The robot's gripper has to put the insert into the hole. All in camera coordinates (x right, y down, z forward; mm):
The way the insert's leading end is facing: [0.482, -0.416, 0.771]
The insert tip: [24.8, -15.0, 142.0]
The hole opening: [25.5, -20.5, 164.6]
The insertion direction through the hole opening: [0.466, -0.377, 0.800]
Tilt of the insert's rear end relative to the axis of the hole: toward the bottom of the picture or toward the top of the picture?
Down
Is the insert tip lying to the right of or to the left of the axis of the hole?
Right
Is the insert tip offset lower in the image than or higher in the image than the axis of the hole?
Higher
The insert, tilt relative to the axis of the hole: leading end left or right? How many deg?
Right, 1.1°
